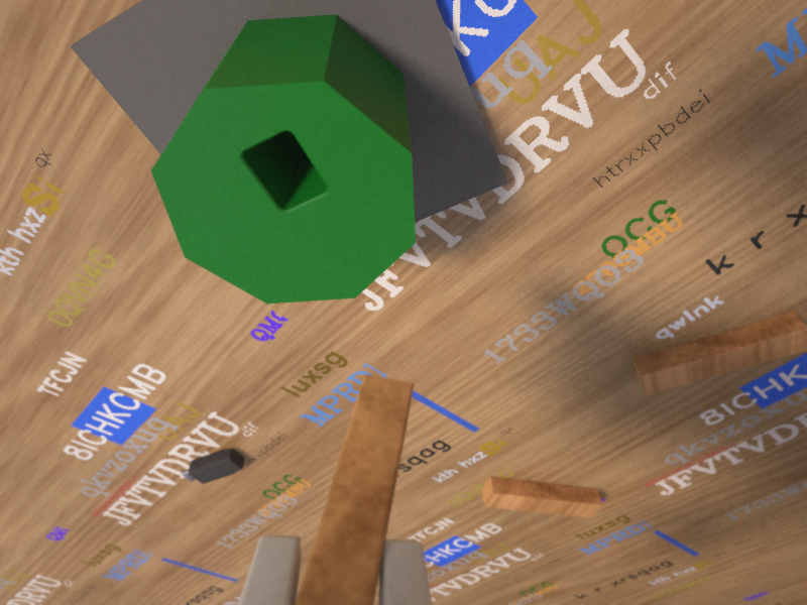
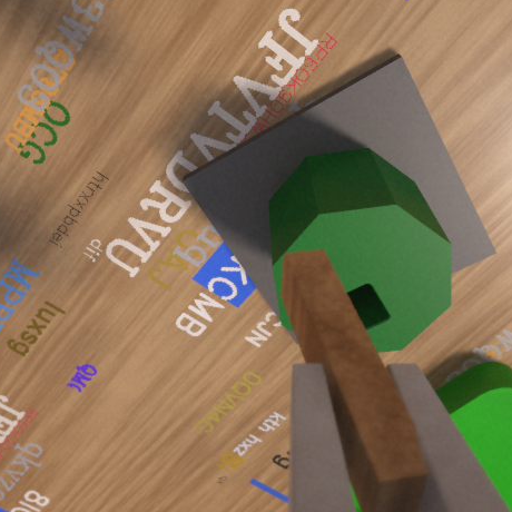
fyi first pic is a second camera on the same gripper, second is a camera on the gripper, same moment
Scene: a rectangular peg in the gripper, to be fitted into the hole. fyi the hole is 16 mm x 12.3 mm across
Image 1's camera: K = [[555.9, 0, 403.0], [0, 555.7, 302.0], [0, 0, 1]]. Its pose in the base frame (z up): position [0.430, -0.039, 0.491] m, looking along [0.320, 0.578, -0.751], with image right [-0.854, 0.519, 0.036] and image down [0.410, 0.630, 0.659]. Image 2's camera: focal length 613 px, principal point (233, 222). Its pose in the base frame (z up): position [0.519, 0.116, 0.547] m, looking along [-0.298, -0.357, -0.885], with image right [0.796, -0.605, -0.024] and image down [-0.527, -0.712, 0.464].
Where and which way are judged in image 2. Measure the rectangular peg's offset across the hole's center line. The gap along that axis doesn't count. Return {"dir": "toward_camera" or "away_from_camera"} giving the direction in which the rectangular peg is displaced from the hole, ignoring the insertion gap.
{"dir": "toward_camera"}

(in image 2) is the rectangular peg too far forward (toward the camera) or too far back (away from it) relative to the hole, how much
too far forward, 39 mm

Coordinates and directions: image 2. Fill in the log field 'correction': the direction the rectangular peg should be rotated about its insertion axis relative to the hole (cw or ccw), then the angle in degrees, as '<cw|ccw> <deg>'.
ccw 32

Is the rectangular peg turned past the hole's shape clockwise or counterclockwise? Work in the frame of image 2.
clockwise

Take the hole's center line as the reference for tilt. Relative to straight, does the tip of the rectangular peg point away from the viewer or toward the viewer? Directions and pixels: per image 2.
toward

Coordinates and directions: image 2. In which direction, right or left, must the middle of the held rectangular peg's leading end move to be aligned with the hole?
right

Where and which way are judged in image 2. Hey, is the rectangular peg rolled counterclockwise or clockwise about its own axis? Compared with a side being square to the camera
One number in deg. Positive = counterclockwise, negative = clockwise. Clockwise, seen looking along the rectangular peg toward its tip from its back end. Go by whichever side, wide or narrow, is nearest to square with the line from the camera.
-23

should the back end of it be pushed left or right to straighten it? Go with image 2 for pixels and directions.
left

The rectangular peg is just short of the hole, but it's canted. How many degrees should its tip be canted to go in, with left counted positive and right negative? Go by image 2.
-10°
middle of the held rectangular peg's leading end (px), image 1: (386, 402)
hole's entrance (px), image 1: (285, 173)
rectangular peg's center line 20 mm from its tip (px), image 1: (367, 480)
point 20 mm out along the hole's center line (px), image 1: (272, 225)
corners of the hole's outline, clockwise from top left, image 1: (239, 154), (289, 129), (329, 191), (282, 213)
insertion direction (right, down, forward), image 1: [-0.04, -0.66, 0.75]
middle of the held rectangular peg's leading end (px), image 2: (302, 274)
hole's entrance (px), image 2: (363, 308)
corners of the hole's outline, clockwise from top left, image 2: (334, 299), (369, 282), (390, 318), (356, 333)
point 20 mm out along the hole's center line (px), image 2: (374, 348)
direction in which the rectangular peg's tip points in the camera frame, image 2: [-0.17, -0.52, 0.84]
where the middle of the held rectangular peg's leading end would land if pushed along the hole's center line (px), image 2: (294, 214)
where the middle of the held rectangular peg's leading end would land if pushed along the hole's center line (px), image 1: (384, 299)
